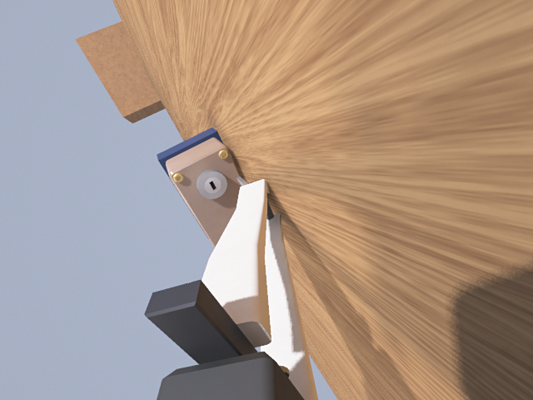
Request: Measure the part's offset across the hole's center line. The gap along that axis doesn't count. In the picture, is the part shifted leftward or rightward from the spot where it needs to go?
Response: It's shifted rightward.
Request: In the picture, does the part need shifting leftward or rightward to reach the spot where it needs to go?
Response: It needs shifting leftward.
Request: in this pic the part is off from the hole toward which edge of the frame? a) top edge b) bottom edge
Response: a
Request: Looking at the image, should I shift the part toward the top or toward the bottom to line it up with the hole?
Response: Shift it toward the bottom of the image.
